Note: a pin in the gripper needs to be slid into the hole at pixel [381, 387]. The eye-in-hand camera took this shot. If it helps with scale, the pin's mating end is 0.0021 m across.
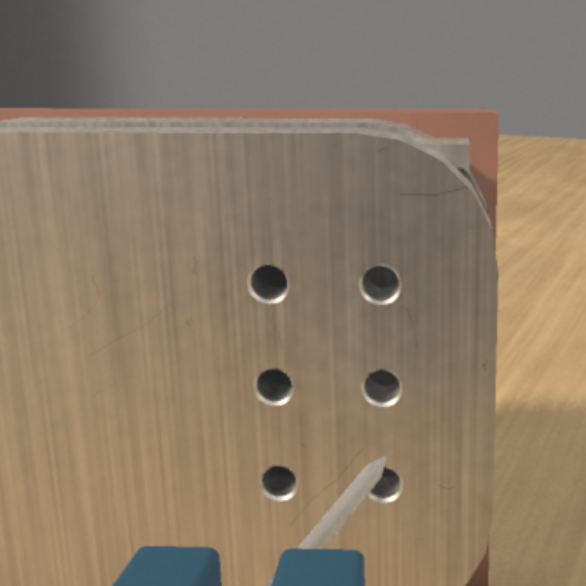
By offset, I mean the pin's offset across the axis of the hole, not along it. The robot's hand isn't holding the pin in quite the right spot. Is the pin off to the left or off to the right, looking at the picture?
It's off to the right.

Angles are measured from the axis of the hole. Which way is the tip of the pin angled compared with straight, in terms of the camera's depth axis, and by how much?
Toward the camera, 4°

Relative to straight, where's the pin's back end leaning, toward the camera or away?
It's leaning away from the camera.

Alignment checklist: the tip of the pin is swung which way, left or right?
right

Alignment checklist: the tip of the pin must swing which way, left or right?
left

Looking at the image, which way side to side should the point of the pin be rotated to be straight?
Left

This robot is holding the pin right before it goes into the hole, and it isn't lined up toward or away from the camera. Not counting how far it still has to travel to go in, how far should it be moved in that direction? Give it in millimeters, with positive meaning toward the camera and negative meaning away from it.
+5.7 mm

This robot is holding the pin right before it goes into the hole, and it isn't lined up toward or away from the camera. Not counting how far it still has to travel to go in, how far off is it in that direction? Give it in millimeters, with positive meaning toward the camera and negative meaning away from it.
-5.7 mm

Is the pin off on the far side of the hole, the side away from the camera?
Yes
